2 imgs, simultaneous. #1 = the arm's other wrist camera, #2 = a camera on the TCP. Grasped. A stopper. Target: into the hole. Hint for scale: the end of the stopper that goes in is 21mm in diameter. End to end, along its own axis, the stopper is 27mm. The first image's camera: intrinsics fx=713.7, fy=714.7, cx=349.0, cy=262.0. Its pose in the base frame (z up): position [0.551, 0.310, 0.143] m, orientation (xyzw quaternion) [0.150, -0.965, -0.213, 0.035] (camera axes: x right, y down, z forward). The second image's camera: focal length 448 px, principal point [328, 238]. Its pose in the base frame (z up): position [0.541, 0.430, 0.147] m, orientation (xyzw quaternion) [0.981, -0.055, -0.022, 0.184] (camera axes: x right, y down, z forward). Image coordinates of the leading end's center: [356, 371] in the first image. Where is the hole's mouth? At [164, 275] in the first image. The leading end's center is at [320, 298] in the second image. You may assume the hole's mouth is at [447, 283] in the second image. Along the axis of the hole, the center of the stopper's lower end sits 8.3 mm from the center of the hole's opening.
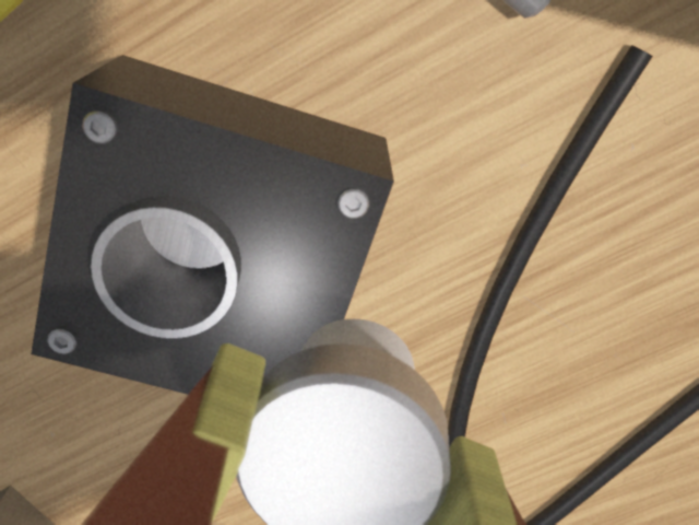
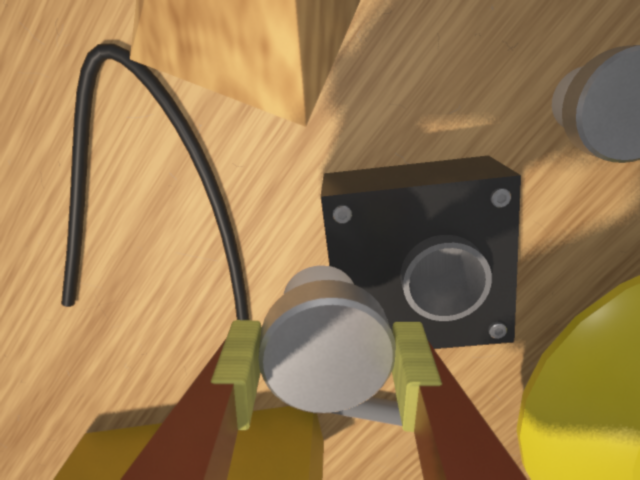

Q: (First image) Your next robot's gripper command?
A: Swing the stopper's back end 6° to the right, pivoting on its leading end. Shift the stopper 34.9 mm to the left and 5.6 mm nearer to the camera. Then slide it straight in.
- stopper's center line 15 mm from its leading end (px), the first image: [347, 423]
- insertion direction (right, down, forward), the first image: [0.00, -0.42, 0.91]
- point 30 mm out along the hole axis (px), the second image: [478, 346]
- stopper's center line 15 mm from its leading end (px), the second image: [324, 330]
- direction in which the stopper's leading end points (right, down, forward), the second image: [-0.09, -0.37, 0.92]
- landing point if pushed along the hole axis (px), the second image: [321, 284]
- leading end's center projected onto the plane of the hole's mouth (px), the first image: [355, 345]
